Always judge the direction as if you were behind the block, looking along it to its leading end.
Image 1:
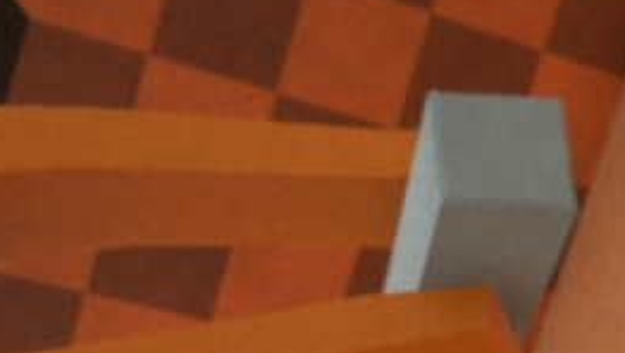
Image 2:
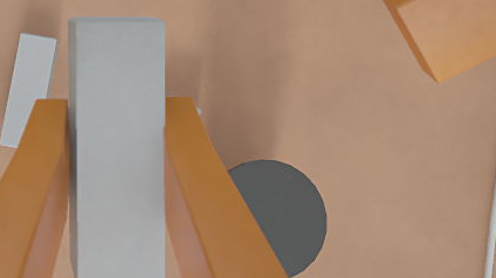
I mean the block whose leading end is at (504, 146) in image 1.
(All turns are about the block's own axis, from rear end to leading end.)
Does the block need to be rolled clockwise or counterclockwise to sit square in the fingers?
counterclockwise
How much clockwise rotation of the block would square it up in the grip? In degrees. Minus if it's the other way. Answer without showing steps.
-9
